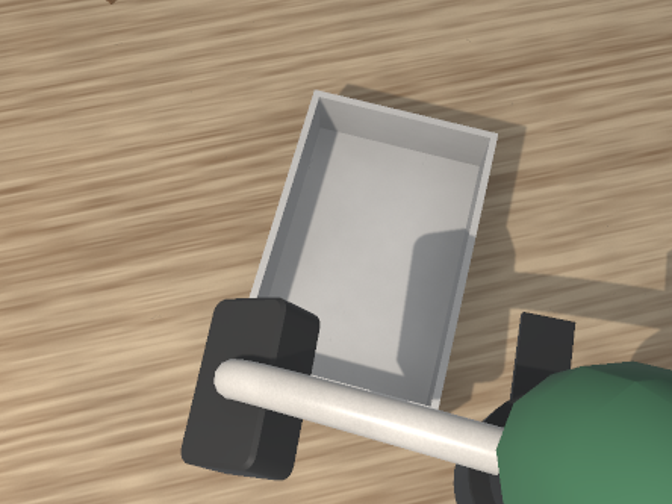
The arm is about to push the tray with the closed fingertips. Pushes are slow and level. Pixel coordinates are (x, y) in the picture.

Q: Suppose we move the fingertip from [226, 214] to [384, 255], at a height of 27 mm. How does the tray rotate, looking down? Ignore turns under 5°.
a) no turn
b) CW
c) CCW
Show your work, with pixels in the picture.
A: In the picture, it goes mostly right.
The center of mass is at [369, 257]. Projected to the push's height, it's at [370, 251].
The push's line passes through the center of mass.
Pushing right, through the center of mass, slides it with almost no turn.
Answer: a
